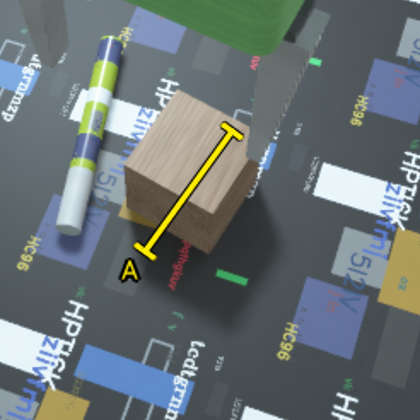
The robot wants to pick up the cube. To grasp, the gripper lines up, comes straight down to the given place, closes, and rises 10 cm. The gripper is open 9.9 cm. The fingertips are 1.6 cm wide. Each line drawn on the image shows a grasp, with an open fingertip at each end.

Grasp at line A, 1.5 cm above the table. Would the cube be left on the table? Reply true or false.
false
